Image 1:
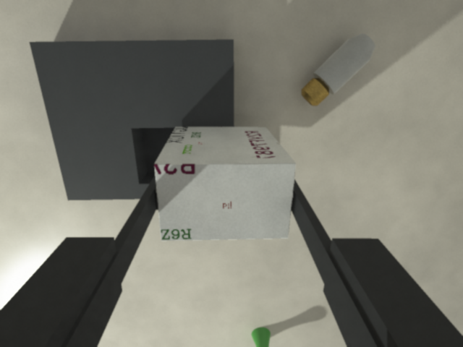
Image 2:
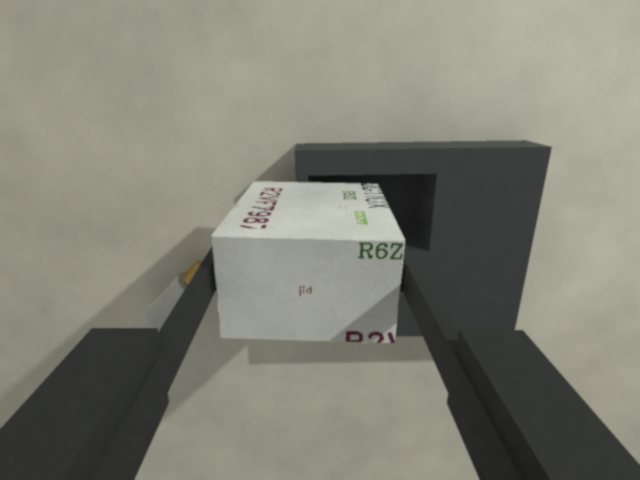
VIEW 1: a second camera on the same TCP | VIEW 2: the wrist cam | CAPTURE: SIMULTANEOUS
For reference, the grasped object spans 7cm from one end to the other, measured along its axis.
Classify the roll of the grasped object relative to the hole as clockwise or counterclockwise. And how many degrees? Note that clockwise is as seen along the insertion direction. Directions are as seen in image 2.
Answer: Clockwise, 1°
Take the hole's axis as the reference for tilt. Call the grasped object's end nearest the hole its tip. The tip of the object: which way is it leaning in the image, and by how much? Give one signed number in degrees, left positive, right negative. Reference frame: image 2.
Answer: -2°
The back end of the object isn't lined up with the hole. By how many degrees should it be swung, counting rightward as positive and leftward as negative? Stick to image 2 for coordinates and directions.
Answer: +2°
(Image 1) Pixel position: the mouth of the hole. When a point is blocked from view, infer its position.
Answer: (180, 156)
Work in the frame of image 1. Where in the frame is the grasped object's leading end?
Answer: (220, 154)
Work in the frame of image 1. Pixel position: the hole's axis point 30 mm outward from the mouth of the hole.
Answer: (172, 173)
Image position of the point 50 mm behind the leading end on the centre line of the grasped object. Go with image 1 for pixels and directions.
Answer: (223, 184)
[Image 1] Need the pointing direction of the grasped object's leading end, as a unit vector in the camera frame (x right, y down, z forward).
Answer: [-0.06, -0.36, 0.93]
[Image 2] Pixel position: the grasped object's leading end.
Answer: (315, 219)
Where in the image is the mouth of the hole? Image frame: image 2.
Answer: (371, 214)
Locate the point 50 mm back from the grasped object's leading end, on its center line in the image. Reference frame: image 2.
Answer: (310, 264)
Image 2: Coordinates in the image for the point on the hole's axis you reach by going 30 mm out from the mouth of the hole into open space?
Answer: (381, 237)
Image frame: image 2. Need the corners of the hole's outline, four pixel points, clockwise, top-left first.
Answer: (308, 175), (437, 173), (429, 250), (309, 252)
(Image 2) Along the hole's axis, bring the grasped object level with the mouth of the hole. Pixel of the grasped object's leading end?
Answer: (315, 218)
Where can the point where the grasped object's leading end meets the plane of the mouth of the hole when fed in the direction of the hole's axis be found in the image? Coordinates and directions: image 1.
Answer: (220, 153)
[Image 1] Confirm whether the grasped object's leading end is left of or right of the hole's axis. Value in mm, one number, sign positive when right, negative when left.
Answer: 25
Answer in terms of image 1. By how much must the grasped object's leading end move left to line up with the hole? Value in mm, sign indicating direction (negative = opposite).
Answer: 25
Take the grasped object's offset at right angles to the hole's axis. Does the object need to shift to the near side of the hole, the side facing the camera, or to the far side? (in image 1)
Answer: far
